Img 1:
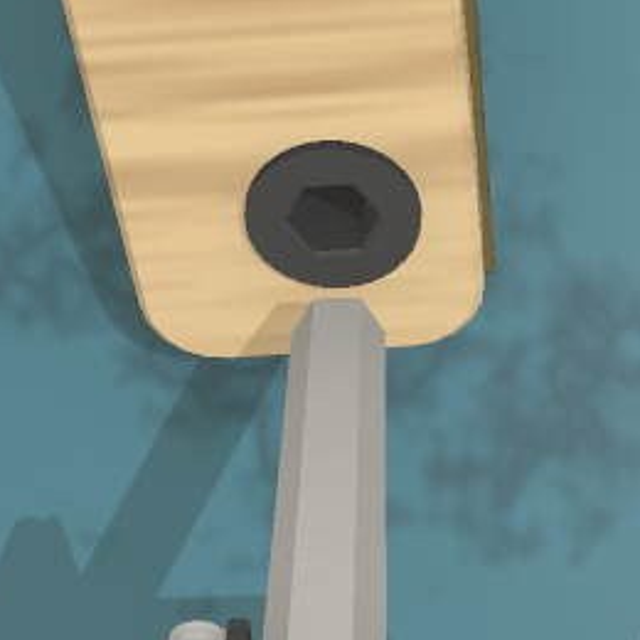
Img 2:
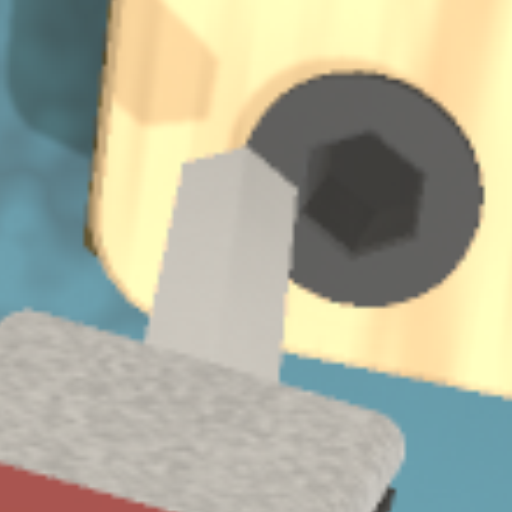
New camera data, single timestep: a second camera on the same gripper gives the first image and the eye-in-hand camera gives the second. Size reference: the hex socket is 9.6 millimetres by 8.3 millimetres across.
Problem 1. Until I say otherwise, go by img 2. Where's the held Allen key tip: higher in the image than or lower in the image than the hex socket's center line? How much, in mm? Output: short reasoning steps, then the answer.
Tip at (234, 203), hex socket at (359, 193)
Gap along the axis ≈ 8.0 mm
Pushed straight in, it lands at (258, 173)
Its miss has a component of 21.8 px up in the image
Scale that way ≈ 13.05 px/mm
Offset = 21.8 / 13.05 = 1.7 mm
=> 1.7 mm higher
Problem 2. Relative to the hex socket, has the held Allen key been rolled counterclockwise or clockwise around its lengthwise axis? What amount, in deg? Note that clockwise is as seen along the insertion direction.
5° clockwise
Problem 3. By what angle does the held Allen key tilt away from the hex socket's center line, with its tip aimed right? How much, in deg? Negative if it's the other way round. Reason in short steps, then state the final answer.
Tip at (234, 203)
20 mm back along its center line: (217, 311)
If it were straight, that would be at (164, 288)
The difference has a component of 48.8 px right
At about 15.6 px/mm, that's 48.8 / 15.6 = 3.1 mm
Its back end leans asin(3.1 / 20) = 9° that way, so its tip points left
=> -9
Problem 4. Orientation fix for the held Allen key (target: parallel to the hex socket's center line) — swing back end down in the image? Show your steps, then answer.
Tip at (234, 203)
20 mm back along its center line: (217, 311)
If it were straight, that would be at (164, 288)
The difference has a component of 24.9 px down in the image
At about 14.83 px/mm, that's 24.9 / 14.83 = 1.7 mm
Its back end leans asin(1.7 / 20) = 5° that way, so its tip points up in the image
=> No
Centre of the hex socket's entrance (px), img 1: (332, 220)
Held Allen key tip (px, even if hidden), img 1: (338, 329)
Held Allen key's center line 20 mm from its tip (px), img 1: (333, 450)
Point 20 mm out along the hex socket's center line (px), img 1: (321, 357)
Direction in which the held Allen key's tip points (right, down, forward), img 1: [-0.04, -0.42, 0.91]
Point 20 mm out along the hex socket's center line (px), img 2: (306, 274)
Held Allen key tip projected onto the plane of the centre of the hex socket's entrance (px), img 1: (342, 277)
